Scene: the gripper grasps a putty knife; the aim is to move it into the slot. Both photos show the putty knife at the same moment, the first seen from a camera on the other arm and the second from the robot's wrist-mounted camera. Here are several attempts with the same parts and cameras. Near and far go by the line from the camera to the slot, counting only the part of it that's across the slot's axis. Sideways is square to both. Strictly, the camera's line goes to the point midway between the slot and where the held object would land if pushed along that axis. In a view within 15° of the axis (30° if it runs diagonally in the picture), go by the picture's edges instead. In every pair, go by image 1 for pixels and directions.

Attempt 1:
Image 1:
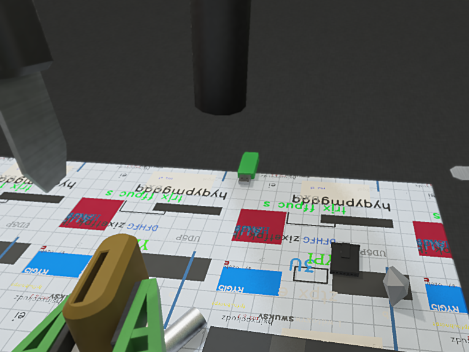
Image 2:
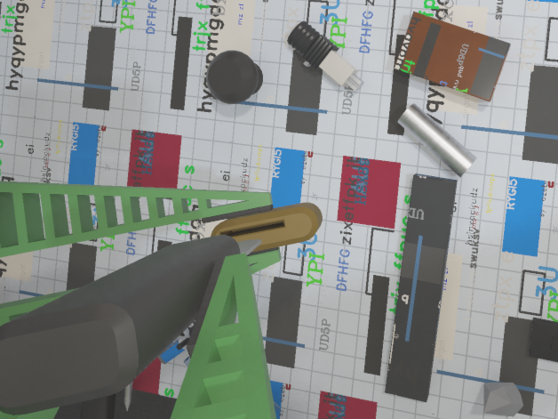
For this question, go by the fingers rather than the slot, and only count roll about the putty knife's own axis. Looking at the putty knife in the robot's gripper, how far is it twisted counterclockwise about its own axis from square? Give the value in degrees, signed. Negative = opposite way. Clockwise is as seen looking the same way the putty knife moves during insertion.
0.0
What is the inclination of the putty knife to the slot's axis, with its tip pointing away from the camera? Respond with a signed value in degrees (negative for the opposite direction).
0.0
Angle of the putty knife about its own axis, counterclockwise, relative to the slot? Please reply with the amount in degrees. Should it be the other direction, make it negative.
0.0
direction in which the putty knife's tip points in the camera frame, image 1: [0.10, 0.91, 0.39]
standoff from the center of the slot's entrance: 31.5 mm

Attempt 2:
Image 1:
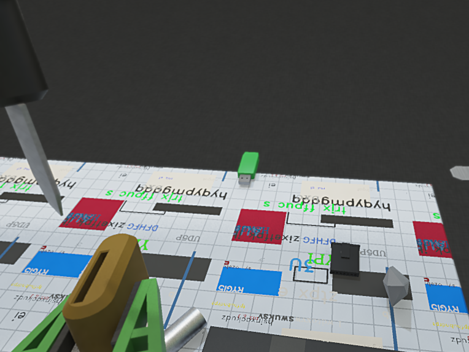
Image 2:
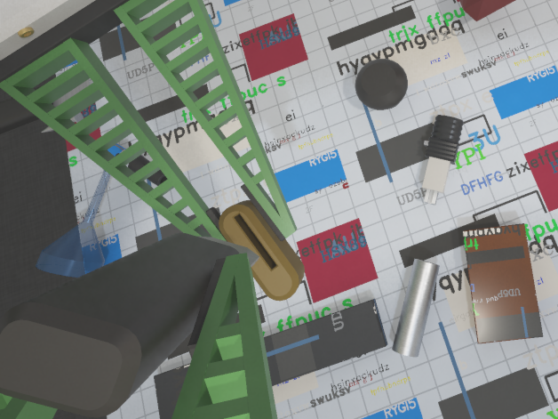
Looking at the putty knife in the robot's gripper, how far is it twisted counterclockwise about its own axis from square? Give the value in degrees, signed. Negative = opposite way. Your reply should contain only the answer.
-27.7
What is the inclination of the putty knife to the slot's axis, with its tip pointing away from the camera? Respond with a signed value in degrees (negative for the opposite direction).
-0.4
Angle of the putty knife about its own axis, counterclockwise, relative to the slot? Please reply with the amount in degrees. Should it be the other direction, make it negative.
36.1
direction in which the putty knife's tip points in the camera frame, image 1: [0.10, 0.92, 0.39]
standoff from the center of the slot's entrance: 25.9 mm

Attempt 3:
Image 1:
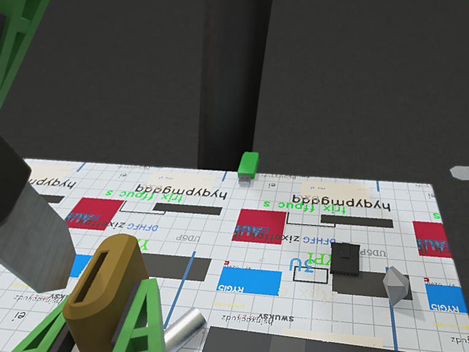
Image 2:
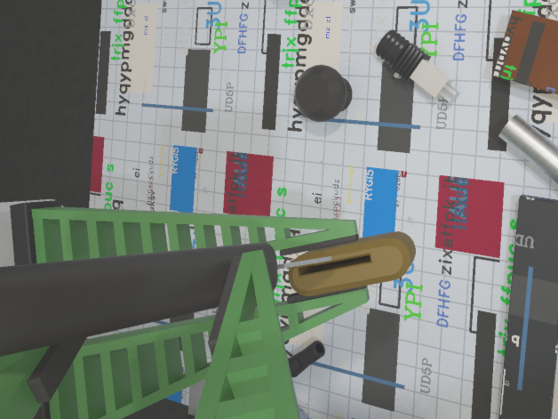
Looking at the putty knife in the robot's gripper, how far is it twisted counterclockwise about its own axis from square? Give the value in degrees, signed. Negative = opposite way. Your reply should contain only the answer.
-3.1
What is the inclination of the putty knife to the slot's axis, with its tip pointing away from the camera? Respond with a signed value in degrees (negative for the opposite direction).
13.0
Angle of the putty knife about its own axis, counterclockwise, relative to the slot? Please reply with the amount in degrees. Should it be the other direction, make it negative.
-0.9
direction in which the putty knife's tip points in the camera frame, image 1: [0.16, 0.72, 0.67]
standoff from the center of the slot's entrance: 5.2 mm

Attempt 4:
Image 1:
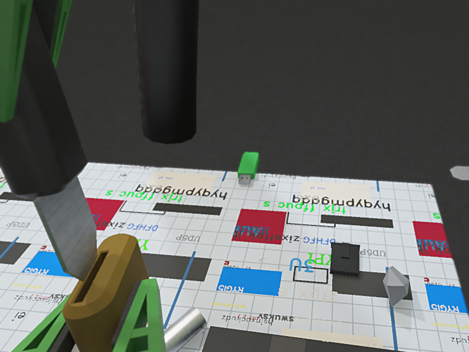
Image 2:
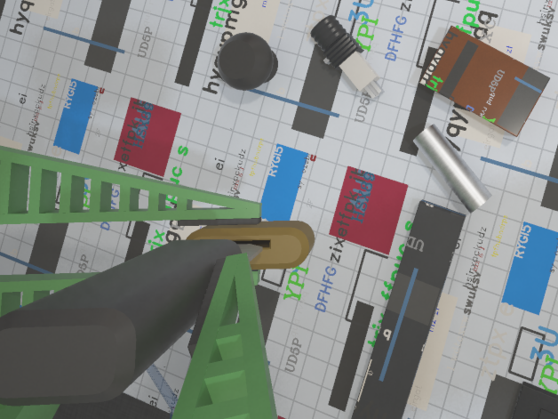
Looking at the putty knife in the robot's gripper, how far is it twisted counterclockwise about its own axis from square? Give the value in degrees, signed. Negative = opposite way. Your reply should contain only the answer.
-10.1
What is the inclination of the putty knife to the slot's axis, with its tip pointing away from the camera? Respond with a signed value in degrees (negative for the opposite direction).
0.1
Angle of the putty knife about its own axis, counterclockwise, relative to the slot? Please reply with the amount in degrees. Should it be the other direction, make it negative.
0.0
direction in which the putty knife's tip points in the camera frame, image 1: [0.10, 0.91, 0.40]
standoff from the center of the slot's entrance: 1.8 mm

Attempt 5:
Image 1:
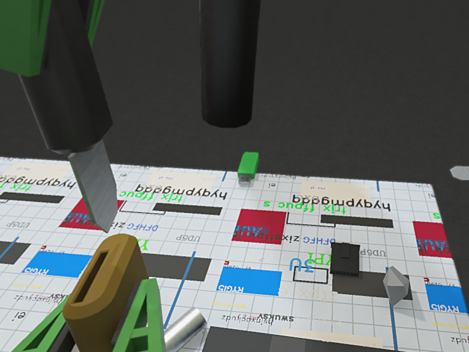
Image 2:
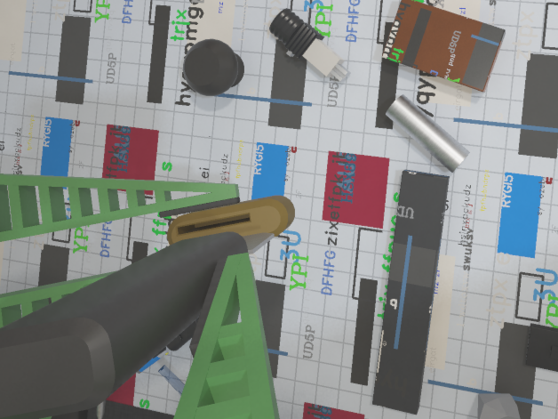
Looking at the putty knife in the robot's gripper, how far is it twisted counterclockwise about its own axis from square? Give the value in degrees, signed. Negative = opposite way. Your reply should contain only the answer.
0.1
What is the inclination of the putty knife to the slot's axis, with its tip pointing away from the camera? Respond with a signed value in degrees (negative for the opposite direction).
5.5
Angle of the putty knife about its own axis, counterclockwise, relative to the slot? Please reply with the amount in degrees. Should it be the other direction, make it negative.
0.0
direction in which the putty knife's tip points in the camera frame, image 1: [0.04, 0.88, 0.47]
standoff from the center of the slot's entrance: 10.2 mm

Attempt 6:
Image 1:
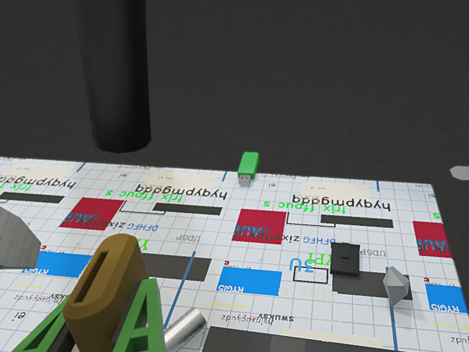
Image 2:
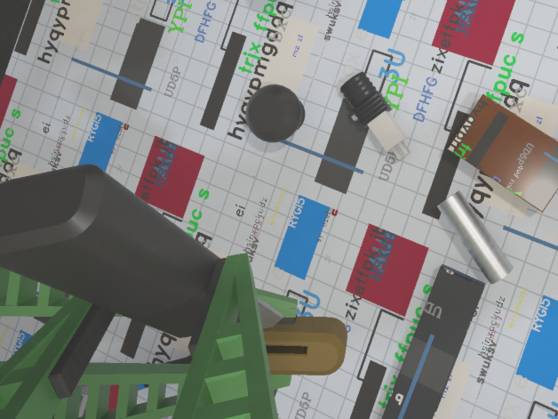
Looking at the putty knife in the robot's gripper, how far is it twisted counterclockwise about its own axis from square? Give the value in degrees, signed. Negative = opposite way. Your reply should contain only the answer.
-1.6
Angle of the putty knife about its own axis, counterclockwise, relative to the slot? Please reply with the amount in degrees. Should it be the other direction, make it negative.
13.8
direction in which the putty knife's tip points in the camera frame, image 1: [0.51, 0.62, 0.59]
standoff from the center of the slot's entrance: 11.8 mm
